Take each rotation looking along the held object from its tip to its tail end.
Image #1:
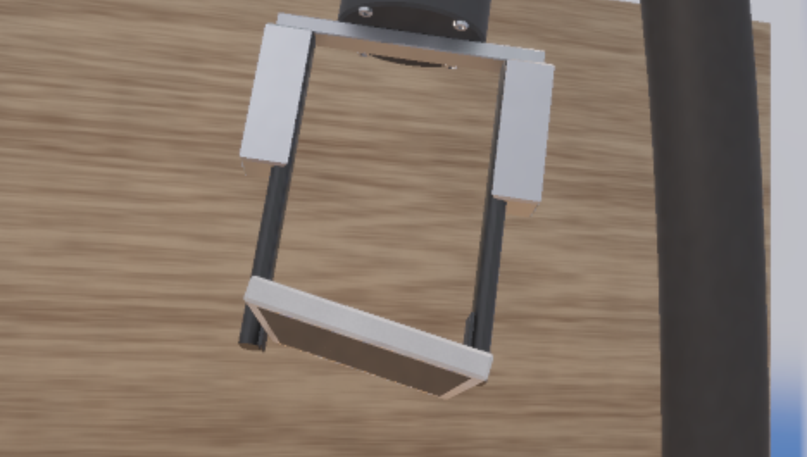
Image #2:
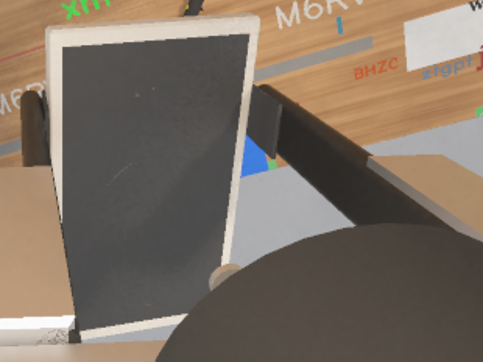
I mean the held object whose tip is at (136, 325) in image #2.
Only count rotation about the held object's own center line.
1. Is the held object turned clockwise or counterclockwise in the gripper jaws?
Clockwise
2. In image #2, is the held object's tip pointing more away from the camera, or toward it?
Away
